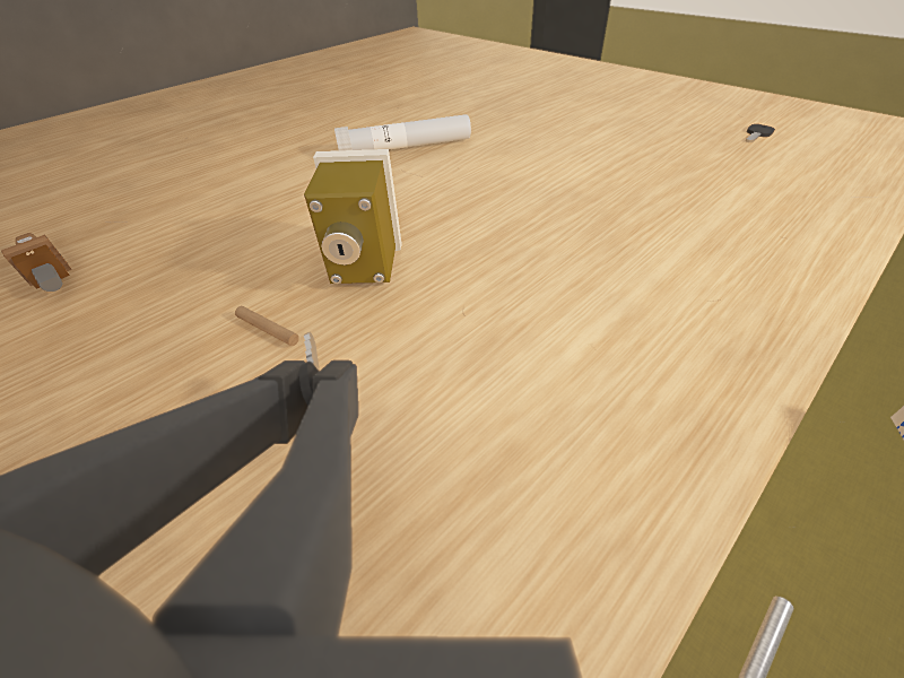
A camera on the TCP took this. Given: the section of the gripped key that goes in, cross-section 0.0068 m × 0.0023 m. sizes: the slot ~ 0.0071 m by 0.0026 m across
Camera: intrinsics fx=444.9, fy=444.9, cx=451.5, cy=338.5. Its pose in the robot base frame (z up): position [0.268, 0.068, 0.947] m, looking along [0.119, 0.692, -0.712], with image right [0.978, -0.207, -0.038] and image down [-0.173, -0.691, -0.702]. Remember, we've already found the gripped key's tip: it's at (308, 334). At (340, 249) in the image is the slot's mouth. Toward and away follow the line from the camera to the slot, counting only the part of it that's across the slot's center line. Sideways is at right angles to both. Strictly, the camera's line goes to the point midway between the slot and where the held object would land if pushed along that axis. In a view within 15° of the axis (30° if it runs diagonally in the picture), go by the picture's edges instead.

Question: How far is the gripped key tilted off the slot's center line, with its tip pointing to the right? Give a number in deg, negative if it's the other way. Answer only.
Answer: -17
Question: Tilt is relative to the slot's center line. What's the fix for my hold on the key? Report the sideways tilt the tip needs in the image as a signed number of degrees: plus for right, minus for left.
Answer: 17°
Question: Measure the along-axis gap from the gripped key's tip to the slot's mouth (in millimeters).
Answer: 66.8
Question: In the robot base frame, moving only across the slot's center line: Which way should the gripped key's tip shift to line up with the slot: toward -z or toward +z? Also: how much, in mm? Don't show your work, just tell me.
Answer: 2.8 mm -z
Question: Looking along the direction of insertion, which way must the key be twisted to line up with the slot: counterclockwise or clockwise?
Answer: clockwise
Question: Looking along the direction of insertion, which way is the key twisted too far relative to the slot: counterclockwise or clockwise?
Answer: counterclockwise
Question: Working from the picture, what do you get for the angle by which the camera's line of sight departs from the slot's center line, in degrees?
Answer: 37
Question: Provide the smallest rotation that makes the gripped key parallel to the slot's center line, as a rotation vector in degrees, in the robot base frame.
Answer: [-2, 0, -18]
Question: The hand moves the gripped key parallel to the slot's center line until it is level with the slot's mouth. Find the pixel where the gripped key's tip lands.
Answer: (337, 245)
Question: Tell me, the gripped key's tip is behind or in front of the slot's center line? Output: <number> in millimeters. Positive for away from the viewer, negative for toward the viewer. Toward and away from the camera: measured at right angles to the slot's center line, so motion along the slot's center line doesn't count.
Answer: -2.1
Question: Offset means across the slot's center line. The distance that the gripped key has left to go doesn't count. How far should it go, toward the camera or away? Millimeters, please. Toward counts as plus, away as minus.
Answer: -2.1 mm
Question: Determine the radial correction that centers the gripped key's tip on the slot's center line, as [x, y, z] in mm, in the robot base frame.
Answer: [1.0, -0.2, -2.8]
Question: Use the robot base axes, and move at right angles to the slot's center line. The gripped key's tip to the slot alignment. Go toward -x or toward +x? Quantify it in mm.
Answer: 1.0 mm +x
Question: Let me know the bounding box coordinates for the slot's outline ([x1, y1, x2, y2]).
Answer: [336, 244, 344, 255]
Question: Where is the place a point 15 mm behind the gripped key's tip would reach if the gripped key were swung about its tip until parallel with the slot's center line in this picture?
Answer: (300, 360)
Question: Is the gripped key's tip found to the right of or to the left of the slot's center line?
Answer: left
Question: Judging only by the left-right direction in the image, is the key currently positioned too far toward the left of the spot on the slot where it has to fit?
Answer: Yes
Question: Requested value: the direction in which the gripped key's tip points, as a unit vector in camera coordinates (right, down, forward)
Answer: [-0.30, -0.69, 0.65]
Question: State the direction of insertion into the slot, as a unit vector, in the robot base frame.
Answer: [0.21, 0.98, 0.00]
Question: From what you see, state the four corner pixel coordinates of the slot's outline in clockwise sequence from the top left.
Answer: (336, 244), (341, 244), (344, 255), (339, 255)
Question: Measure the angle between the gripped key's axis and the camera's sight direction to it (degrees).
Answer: 44
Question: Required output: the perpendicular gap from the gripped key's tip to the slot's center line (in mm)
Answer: 3.0
